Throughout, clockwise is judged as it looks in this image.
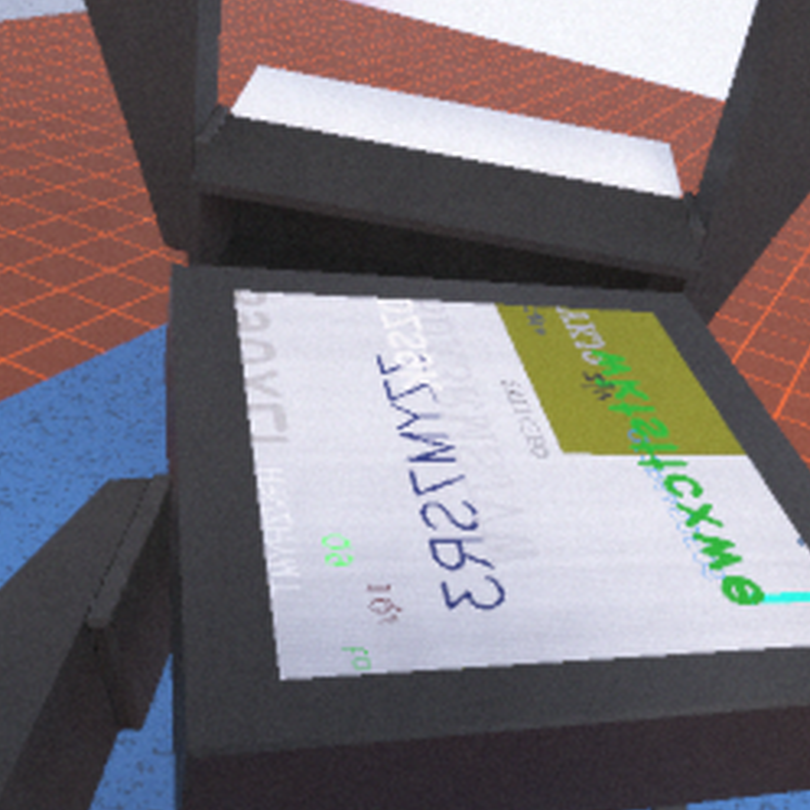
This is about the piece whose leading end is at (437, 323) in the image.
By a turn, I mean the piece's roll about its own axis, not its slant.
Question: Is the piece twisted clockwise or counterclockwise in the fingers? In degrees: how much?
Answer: Clockwise, 15 degrees

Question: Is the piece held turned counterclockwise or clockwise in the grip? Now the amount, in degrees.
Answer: Clockwise, 15 degrees
